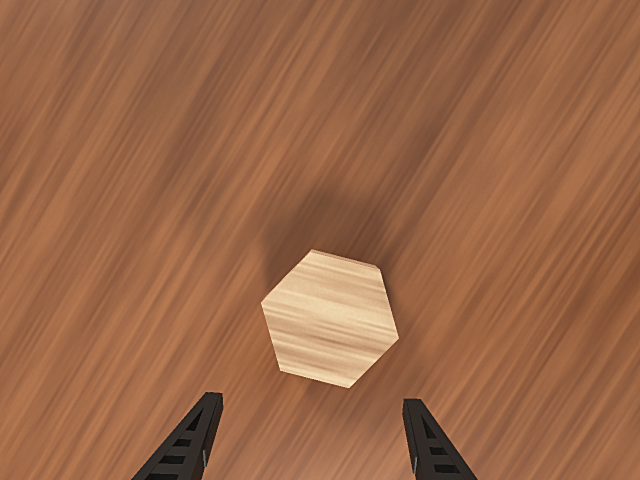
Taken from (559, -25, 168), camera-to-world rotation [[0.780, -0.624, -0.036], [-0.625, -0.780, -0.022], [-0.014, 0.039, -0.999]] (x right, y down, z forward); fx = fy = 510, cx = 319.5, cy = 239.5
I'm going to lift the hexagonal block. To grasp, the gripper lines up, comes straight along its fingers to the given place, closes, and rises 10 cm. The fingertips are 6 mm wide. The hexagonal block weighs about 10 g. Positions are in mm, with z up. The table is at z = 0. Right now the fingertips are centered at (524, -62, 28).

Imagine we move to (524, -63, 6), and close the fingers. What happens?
A finger catches its edge, and pushes it aside.
